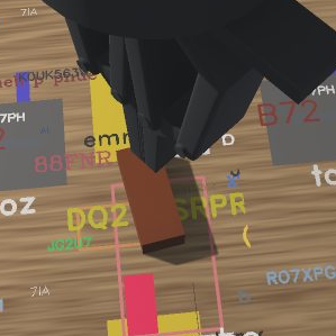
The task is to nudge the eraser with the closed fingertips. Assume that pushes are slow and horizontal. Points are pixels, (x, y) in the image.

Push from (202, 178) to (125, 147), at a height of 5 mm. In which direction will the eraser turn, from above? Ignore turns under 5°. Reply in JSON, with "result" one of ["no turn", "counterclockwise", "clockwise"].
{"result": "counterclockwise"}
